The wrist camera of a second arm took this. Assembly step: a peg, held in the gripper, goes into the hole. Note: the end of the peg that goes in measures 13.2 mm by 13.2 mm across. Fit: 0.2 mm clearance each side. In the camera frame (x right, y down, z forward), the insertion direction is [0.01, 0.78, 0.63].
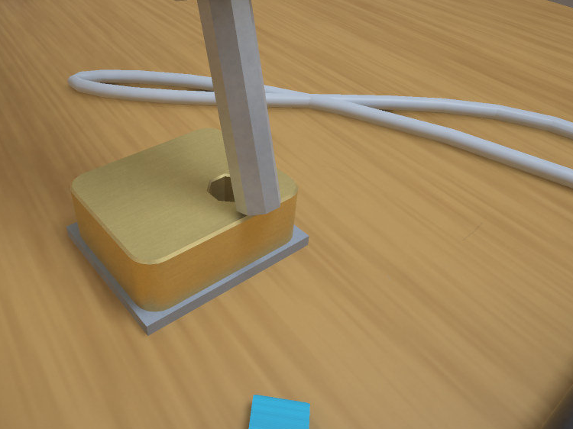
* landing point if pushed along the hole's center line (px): (258, 210)
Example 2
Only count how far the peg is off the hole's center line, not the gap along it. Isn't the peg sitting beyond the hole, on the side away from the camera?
No
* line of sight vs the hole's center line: 53.2 degrees
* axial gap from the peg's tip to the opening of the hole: 2.1 mm
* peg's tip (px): (258, 205)
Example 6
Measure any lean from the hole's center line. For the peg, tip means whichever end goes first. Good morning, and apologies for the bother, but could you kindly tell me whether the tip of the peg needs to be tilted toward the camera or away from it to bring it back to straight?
Away
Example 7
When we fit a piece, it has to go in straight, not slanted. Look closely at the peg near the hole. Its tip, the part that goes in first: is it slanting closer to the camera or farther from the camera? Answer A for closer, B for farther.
A
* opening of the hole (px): (230, 187)
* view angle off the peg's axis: 64.8 degrees
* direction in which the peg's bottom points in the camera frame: [0.19, 0.89, 0.41]
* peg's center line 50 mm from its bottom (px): (230, 38)
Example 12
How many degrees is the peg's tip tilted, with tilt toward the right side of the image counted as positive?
11.3°
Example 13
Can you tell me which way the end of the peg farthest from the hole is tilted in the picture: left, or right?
Left
